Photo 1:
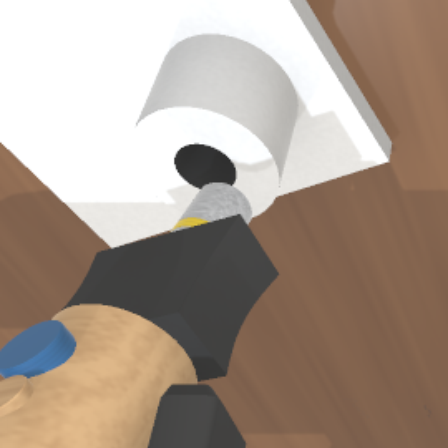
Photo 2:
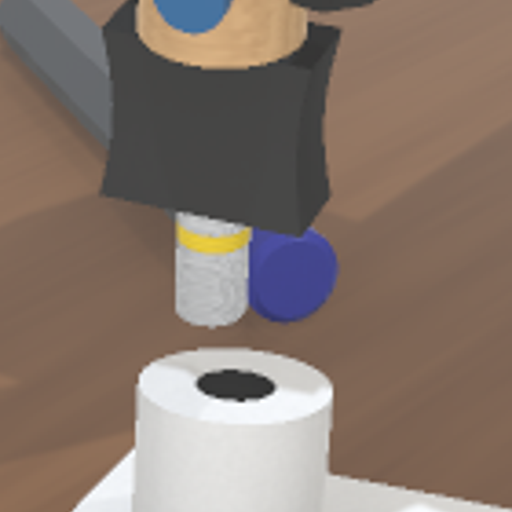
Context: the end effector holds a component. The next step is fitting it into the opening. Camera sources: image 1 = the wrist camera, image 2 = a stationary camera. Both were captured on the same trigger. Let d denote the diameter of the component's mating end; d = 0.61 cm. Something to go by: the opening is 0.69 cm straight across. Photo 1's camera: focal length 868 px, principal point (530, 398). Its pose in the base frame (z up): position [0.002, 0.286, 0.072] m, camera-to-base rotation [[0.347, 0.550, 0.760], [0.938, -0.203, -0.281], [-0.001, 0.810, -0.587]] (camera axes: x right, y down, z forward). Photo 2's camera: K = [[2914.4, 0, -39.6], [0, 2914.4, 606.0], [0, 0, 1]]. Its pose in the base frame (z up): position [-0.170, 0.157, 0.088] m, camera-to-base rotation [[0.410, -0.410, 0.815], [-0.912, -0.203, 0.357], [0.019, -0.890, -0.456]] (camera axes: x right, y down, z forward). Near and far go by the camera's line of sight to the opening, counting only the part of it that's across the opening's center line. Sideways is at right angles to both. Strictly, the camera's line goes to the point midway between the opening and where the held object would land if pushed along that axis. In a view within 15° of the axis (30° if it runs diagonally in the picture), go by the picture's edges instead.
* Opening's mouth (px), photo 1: (205, 168)
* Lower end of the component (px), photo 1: (225, 205)
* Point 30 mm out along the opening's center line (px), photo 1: (136, 374)
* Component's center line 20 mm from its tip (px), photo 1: (151, 319)
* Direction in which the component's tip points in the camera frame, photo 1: [0.11, -0.70, 0.71]
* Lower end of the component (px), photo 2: (210, 308)
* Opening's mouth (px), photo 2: (235, 385)
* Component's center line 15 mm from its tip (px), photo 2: (216, 152)
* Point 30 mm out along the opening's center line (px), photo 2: (258, 41)
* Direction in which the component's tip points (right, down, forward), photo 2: [0.02, 0.79, 0.62]
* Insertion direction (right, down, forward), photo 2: [-0.02, 0.89, 0.46]
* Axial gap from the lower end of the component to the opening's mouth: 6.0 mm
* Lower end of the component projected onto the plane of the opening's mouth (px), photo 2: (206, 373)
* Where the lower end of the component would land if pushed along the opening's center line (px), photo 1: (236, 170)
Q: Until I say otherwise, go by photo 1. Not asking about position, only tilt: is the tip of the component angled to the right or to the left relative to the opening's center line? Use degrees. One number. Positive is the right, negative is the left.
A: 10
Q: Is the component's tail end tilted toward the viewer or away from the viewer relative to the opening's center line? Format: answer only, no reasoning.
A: Toward
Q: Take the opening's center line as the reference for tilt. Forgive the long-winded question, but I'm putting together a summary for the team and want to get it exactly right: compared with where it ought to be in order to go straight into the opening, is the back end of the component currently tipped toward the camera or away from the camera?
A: Toward
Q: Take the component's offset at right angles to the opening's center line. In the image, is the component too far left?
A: No
